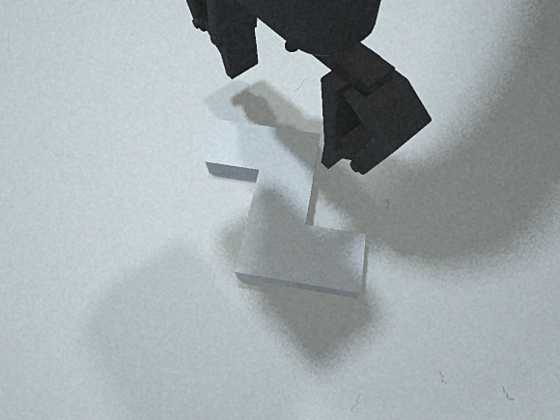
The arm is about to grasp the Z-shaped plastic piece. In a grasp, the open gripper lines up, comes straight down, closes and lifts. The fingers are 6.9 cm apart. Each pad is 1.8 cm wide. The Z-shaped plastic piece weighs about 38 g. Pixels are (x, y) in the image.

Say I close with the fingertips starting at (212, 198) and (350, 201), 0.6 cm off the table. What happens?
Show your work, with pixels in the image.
Way in: clear.
The fingers overlap it by 0.5 cm from their tips.
Width at the pads: 3.0 cm
Once gripped, the pads press on it head-on.
Weight: about 38 g
Center of mass: (281, 201), 0.1 cm horizontally from the middle of where it's gripped
The pads can hold that.
Answer: It's held firmly, and lifts cleanly.
